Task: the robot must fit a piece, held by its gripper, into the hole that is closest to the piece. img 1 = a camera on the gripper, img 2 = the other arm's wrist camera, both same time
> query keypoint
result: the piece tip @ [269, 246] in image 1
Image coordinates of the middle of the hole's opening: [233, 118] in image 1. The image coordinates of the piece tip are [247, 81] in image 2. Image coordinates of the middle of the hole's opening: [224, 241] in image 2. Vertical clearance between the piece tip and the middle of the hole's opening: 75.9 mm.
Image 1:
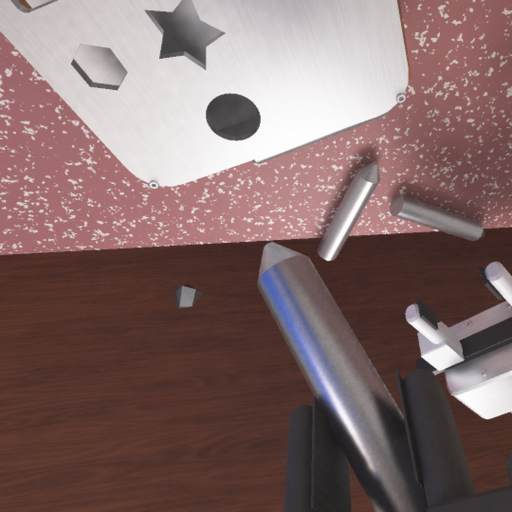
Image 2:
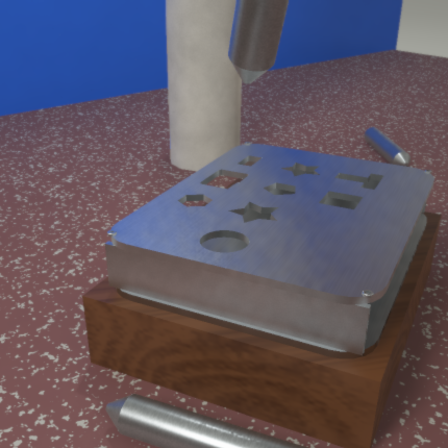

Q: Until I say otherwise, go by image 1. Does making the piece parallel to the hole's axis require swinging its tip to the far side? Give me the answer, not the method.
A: yes
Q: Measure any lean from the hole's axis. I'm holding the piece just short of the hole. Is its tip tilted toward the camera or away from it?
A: Toward the camera.
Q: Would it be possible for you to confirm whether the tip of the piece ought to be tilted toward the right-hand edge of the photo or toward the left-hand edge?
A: It ought to be tilted toward the right-hand edge.
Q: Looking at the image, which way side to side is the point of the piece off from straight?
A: Left
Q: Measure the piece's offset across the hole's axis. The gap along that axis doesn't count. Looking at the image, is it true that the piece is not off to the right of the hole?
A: No
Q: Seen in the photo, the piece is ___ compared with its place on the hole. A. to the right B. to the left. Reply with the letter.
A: A
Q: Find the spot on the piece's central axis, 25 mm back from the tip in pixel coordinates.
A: [305, 310]
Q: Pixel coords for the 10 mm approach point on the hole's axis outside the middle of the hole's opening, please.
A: [233, 131]
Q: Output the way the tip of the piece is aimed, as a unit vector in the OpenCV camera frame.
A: [-0.50, -0.78, 0.37]
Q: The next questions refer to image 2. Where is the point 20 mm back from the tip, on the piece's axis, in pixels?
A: [255, 36]
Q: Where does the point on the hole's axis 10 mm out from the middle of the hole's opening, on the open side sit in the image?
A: [224, 221]
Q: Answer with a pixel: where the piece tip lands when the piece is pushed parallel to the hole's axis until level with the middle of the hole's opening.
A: [243, 249]
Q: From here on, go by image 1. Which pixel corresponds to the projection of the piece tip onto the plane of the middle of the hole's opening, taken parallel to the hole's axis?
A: [261, 117]
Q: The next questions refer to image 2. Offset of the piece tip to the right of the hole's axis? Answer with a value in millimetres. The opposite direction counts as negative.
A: +9
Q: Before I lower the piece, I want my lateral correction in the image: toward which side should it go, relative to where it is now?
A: The left.
